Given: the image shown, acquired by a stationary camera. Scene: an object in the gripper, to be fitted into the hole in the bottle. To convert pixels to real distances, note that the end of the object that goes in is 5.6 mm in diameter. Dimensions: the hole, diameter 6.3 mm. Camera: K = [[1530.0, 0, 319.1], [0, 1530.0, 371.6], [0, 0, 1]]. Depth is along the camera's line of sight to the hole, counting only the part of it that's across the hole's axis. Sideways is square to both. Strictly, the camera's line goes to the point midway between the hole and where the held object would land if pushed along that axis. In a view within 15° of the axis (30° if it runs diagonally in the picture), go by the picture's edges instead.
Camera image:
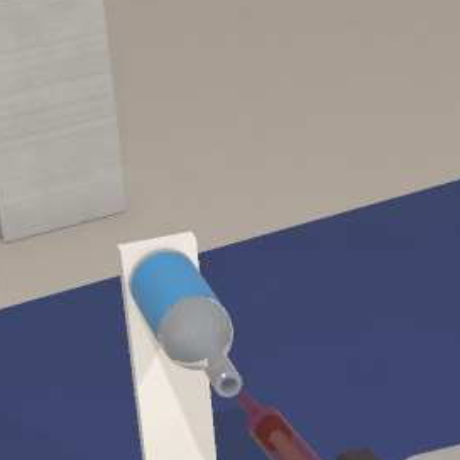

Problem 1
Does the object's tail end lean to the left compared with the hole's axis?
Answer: no
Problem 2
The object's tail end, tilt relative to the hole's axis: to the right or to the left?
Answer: right
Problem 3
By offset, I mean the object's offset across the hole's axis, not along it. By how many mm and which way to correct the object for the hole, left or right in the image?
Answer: 1.8 mm left
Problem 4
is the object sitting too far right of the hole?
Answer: yes
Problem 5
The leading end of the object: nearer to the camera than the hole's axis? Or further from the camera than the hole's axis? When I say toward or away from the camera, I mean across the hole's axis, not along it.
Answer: further
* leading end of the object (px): (242, 396)
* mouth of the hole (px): (229, 385)
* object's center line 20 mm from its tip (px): (262, 420)
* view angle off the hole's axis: 33 degrees
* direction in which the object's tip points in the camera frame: [-0.40, -0.41, 0.82]
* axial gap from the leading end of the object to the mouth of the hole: 8.5 mm
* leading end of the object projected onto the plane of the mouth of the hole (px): (235, 385)
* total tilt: 4 degrees
